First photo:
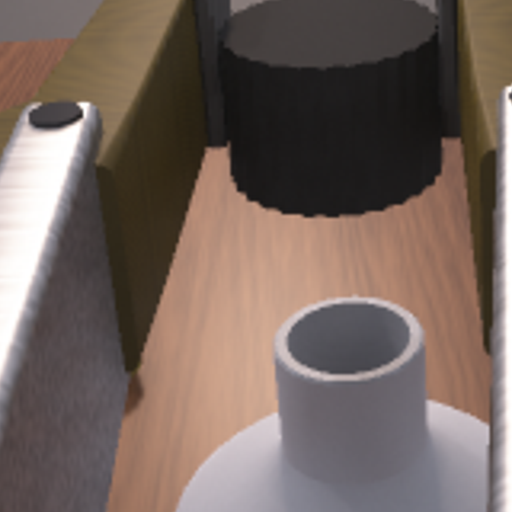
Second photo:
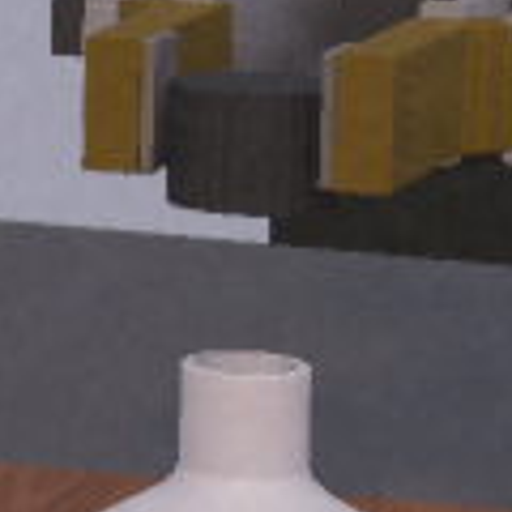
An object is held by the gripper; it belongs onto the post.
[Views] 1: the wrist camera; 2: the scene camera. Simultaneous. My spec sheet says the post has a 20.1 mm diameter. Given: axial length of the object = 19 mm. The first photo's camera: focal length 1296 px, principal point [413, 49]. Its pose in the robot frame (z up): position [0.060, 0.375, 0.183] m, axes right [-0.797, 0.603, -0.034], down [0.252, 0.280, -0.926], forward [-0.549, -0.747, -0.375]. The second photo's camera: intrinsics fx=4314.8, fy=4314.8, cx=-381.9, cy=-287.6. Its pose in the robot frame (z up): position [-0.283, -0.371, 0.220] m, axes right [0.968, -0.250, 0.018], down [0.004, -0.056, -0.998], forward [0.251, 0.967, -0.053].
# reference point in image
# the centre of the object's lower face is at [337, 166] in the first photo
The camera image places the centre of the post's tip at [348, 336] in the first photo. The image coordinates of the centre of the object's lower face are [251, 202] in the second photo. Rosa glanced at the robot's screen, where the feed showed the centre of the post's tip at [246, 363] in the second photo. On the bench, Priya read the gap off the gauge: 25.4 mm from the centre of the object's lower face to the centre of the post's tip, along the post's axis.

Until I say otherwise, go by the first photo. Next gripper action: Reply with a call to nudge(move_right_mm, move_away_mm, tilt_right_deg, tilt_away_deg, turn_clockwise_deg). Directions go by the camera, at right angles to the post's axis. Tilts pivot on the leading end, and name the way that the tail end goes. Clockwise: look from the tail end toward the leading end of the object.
nudge(0.1, 0.0, 0, 0, 0)
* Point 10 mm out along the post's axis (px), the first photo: [344, 271]
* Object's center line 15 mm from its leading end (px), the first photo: [330, 55]
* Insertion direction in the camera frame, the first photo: [0.03, 0.93, 0.38]
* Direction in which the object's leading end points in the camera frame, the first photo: [0.03, 0.93, 0.37]
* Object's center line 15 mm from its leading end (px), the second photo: [253, 107]
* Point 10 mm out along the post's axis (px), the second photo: [248, 300]
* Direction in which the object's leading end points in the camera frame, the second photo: [-0.01, 1.00, 0.06]
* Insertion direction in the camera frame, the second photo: [-0.02, 1.00, 0.05]
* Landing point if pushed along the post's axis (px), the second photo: [246, 363]
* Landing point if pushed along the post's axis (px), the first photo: [348, 336]

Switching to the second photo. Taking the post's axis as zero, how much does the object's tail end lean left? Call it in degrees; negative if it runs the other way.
0
